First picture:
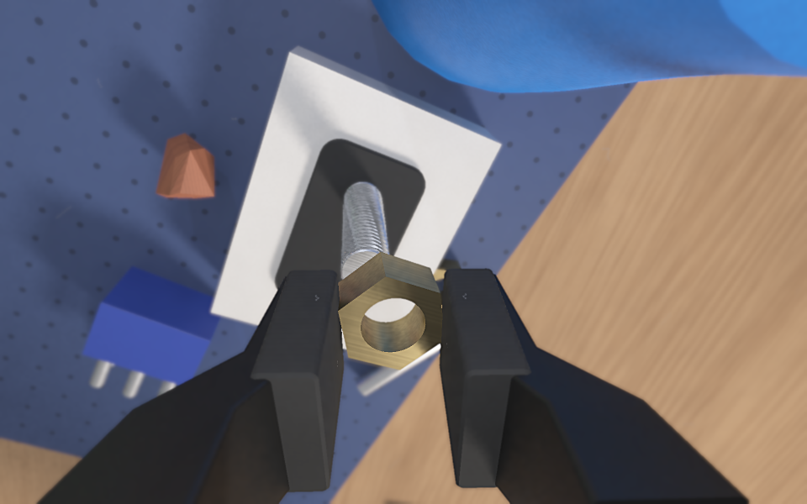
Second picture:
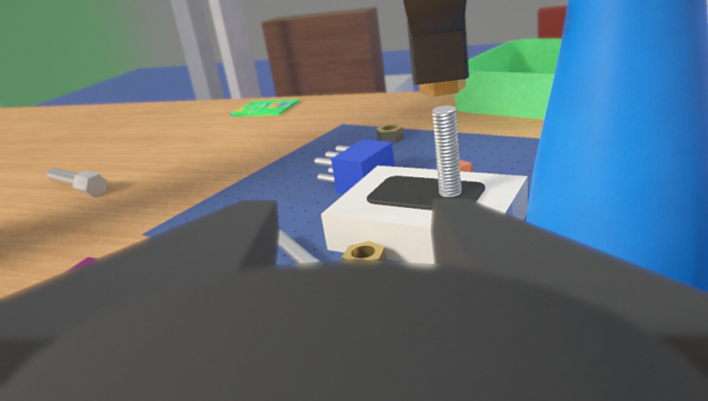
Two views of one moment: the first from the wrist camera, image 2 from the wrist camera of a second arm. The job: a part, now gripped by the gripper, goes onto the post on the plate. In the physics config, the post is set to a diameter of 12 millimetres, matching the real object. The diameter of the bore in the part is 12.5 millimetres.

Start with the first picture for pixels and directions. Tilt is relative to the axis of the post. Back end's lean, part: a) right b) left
a
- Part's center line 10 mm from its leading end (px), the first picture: (393, 325)
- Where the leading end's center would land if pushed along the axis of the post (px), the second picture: (444, 111)
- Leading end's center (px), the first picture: (387, 297)
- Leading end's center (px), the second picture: (442, 89)

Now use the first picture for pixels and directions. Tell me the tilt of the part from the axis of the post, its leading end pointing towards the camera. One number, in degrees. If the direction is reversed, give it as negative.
-1
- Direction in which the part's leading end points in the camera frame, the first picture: [-0.14, -0.45, 0.88]

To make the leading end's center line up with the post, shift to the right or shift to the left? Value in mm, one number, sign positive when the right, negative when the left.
-4

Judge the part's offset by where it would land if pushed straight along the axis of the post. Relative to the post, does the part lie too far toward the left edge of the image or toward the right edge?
It lies too far toward the right edge.
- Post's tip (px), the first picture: (366, 272)
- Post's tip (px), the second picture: (444, 108)
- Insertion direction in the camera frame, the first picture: [-0.09, -0.47, 0.88]
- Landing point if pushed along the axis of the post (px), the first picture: (384, 271)

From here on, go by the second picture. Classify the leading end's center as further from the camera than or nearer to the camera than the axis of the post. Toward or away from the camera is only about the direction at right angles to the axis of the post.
Nearer

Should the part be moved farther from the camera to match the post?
Yes
